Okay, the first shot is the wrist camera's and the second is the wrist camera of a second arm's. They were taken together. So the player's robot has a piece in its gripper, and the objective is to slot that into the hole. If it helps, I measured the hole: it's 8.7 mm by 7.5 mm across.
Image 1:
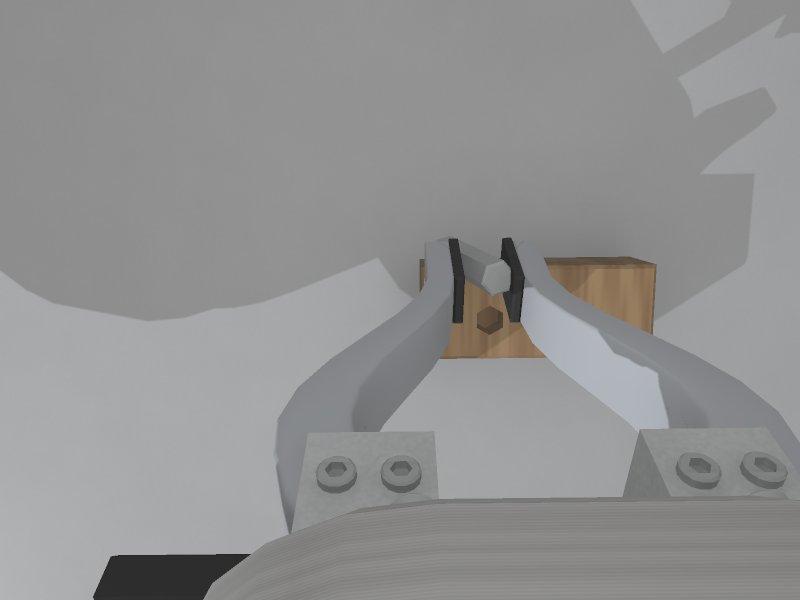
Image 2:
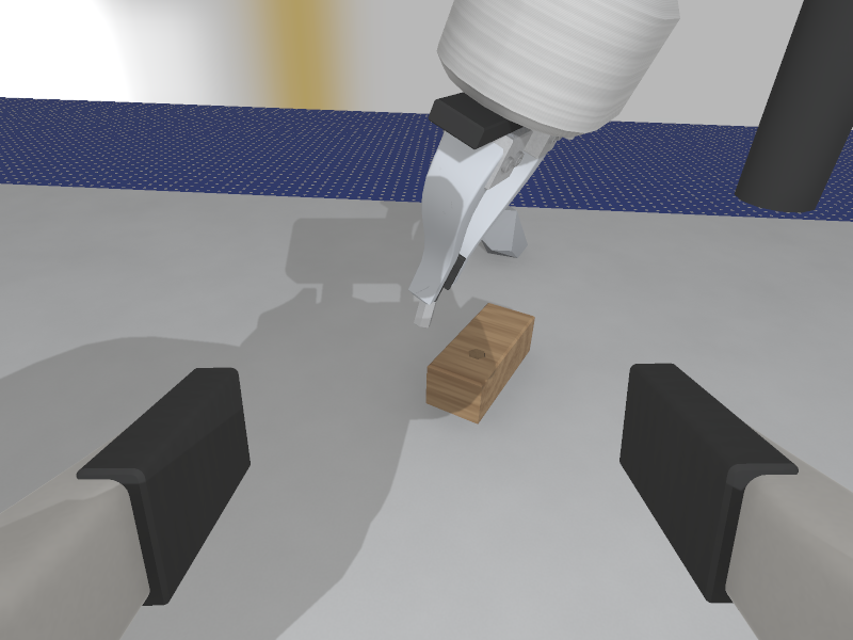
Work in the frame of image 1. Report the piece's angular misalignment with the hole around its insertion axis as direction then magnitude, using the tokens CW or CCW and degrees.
CW 16

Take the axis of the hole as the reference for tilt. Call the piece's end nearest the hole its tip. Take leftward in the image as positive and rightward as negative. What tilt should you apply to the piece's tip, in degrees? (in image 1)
-17°

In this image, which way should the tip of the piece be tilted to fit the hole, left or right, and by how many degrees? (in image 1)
Right, 17 degrees

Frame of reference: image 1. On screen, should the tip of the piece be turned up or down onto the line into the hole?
down

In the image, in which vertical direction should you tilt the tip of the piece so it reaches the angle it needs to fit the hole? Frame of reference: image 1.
Down

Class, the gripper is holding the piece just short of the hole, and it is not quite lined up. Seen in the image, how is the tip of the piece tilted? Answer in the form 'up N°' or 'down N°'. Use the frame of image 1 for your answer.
up 6°

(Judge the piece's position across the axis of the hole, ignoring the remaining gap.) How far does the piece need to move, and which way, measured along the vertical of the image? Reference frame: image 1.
21.8 mm toward the bottom

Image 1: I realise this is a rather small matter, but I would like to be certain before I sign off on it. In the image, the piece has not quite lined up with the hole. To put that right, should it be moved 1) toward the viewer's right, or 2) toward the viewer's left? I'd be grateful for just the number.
1

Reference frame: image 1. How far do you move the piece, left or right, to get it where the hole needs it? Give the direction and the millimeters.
14.3 mm right
